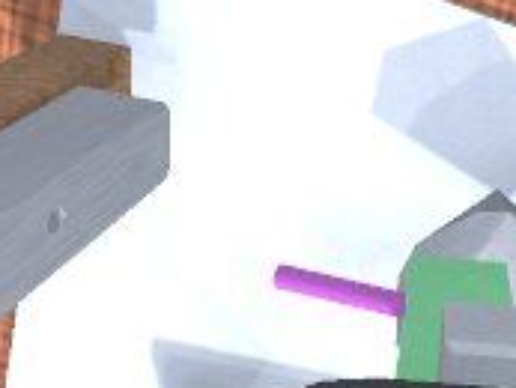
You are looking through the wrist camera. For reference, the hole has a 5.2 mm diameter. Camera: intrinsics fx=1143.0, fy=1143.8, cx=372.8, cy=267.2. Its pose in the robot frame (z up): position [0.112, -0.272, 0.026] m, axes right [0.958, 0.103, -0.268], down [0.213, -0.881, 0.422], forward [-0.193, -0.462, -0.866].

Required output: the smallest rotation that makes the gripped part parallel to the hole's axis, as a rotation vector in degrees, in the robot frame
[0, 7, -3]
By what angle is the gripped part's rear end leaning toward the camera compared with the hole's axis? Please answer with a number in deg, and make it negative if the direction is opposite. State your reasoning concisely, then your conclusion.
If it were straight, the gripped part would be seen about 74° from end-on
It's seen about 67° from end-on
Its rear end leans 74 - 67 = 7° toward the camera, so its tip points away from the camera
Answer: 7
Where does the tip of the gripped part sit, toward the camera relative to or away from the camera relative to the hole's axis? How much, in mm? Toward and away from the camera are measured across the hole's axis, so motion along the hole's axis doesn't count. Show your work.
Tip at [278, 276], hole at [56, 220]
Gap along the axis ≈ 45.5 mm
Pushed straight in, it lands at [58, 226]
Its miss has a component of 4.1 px away from the camera
Scale that way ≈ 2.4 px/mm
Offset = 4.1 / 2.4 = 1.7 mm
Answer: Away, 1.7 mm
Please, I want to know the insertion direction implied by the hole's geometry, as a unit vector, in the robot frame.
[-1.00, 0.00, 0.00]
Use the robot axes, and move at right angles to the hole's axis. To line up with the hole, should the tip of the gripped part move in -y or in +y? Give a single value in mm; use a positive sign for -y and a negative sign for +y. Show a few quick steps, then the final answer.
Move down in the image ≈ -0.9 mm, along [0.00, -0.87, 0.49]
Move away from the camera ≈ -1.7 mm, along [0.00, -0.49, -0.87]
y: -0.9 × -0.87 + -1.7 × -0.49 = 1.6 mm
Answer: -1.6
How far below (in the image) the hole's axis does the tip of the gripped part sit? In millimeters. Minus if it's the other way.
0.9
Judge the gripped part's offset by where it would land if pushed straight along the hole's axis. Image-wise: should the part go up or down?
Up
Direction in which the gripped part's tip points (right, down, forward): [-0.92, -0.21, 0.32]
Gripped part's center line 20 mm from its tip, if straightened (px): [381, 299]
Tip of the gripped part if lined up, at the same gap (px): [277, 270]
